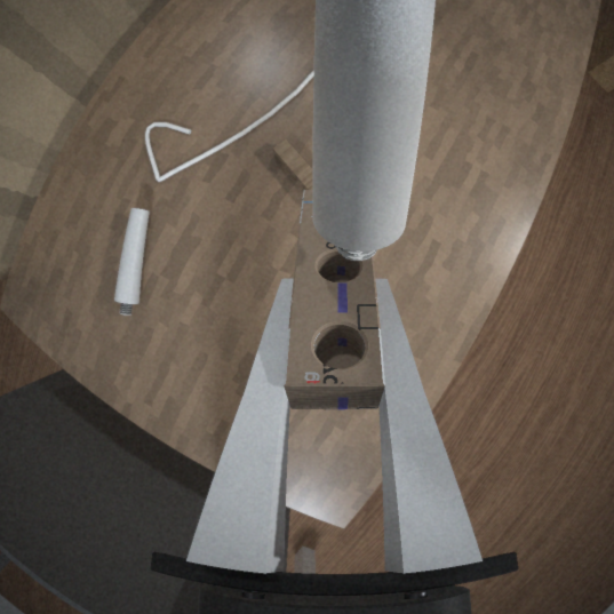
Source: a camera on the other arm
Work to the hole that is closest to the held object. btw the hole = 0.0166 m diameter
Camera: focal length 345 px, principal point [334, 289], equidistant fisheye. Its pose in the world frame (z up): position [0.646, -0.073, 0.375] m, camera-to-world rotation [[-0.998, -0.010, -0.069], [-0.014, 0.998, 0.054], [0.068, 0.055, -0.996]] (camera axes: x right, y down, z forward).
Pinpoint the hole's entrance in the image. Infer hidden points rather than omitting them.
[338, 264]
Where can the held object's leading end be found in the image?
[356, 245]
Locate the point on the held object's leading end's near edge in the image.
[356, 260]
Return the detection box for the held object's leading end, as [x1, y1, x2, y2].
[337, 231, 376, 260]
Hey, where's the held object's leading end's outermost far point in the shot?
[357, 231]
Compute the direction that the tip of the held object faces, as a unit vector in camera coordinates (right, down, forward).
[-0.01, 0.56, 0.83]
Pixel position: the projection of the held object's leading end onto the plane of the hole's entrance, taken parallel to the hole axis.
[355, 263]
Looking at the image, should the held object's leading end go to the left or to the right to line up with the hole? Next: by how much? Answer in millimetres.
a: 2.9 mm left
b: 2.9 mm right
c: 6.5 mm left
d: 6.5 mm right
c
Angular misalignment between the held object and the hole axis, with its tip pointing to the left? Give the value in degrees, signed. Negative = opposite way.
1
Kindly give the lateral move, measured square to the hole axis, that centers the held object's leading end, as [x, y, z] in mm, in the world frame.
[6.6, 0.5, 0.0]
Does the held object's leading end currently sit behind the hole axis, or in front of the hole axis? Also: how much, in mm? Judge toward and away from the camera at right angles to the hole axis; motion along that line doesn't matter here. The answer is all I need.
Behind, 1.0 mm
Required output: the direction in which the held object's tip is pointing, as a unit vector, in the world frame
[-0.05, 0.60, -0.80]
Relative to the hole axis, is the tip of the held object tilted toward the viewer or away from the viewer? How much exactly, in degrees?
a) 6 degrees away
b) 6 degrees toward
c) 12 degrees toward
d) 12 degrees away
a
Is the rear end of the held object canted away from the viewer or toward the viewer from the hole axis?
Toward
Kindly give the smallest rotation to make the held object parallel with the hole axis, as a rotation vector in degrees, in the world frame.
[6, 0, 0]
